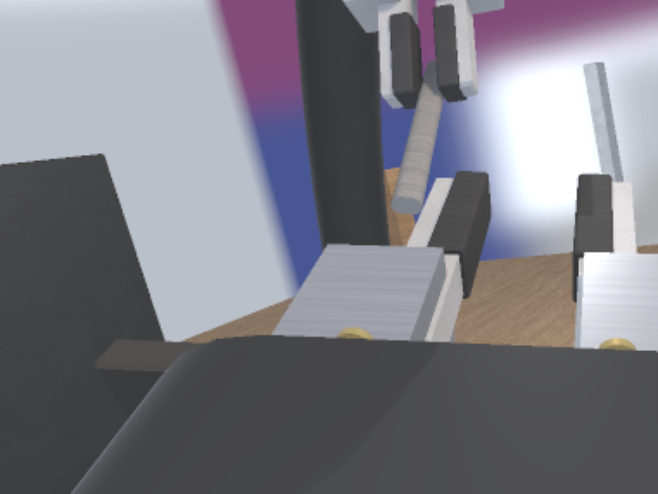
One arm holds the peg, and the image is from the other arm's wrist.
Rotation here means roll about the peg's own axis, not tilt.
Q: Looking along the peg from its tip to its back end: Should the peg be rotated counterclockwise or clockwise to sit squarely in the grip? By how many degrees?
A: Counterclockwise, 18.6 degrees
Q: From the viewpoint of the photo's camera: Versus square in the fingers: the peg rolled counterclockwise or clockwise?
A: Clockwise
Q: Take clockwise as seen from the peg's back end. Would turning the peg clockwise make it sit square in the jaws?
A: Yes
